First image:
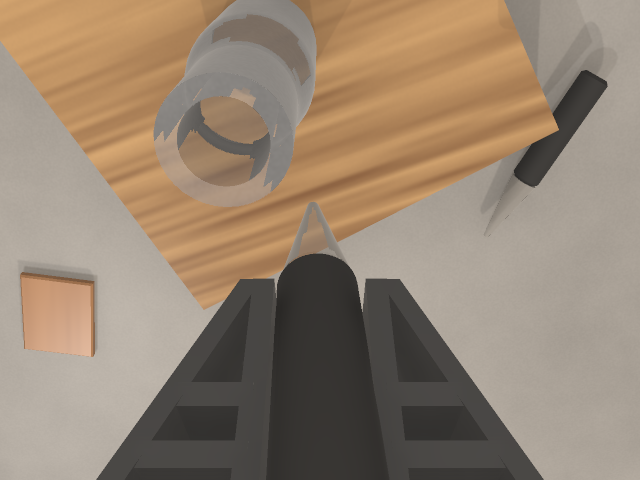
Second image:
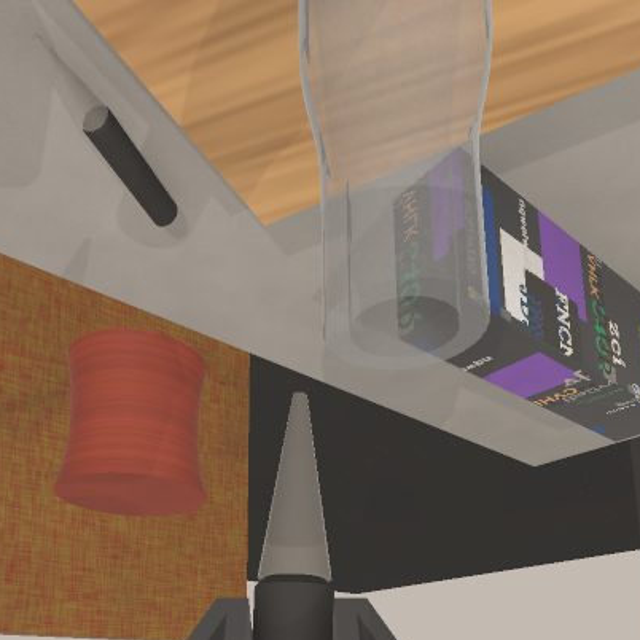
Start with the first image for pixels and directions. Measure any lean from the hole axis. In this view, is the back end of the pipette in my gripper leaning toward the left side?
No

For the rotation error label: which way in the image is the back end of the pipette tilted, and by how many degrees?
Right, 1.7°

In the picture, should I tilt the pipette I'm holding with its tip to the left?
No

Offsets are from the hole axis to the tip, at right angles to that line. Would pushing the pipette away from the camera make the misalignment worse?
Yes

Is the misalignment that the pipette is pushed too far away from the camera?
Yes

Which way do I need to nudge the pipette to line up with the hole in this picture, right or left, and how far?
Left, 14.0 mm

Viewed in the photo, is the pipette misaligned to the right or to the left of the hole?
Right

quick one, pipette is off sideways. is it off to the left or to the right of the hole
to the right
